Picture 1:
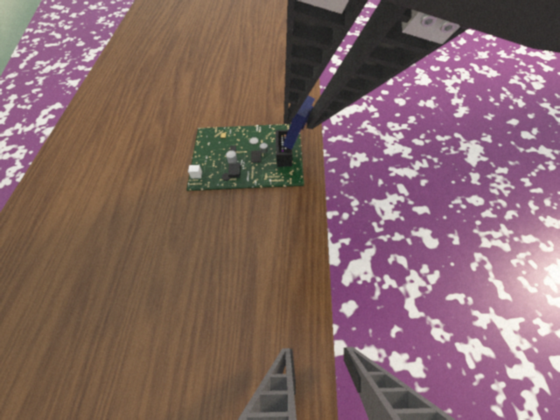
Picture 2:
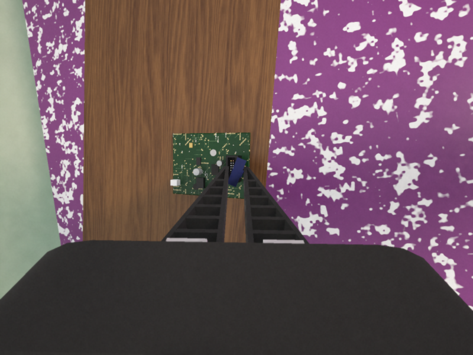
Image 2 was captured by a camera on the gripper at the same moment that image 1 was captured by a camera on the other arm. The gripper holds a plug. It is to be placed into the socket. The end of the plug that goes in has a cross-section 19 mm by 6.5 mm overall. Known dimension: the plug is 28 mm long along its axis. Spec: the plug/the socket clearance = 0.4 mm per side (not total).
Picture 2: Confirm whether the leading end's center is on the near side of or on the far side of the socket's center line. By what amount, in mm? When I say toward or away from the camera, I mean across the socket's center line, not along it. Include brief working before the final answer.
Picture 2: leading end at [236, 169], socket at [231, 169]
Picture 1: leading end at [291, 139], socket at [283, 141]
Let g be the gap along the axis, d the offset away from picture 2's camera, and s the offset downward in picture 2
s ≈ 1.1 mm
In picture 2 it looks -4.2 mm out along the axis: 0.33 g + 0.94 d - 0.01 s = -4.2
In picture 1 it looks 1.3 mm out along the axis: 0.71 g - 0.13 d - 0.69 s = 1.3
Solving: g = 2.0 mm, d = -5.1 mm
Final answer: 5.1 mm to the near side

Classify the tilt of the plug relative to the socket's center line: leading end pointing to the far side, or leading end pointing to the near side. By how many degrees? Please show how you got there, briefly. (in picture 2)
Leading end at [236, 169]
20 mm back along its center line: [236, 171]
If it were straight, that would be at [228, 170]
The difference has a component of 7.4 px to the near side
At about 1.25 px/mm, that's 7.4 / 1.25 = 5.9 mm
Its tail end leans asin(5.9 / 20) = 17° that way, so its leading end points to the far side
Final answer: 17° to the far side

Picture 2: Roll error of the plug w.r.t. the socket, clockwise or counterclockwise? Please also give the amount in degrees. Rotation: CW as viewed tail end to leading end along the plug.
21° clockwise

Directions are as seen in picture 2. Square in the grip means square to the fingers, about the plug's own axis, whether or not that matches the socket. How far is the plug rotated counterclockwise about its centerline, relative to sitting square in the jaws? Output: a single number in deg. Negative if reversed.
-21
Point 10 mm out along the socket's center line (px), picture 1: [283, 130]
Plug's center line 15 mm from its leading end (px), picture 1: [298, 122]
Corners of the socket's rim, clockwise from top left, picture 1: [278, 131], [288, 130], [289, 152], [278, 152]
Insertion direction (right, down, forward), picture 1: [0.03, 0.56, 0.83]
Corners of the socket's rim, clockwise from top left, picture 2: [227, 157], [235, 157], [235, 180], [227, 180]
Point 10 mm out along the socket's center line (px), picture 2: [227, 169]
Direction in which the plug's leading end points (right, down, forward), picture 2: [0.01, -0.08, 1.00]
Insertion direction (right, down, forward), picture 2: [0.31, -0.07, 0.95]
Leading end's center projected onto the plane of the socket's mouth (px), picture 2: [237, 169]
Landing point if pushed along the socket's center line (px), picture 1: [291, 141]

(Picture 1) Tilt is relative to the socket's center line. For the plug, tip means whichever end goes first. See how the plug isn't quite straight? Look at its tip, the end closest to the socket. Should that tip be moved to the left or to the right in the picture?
Right
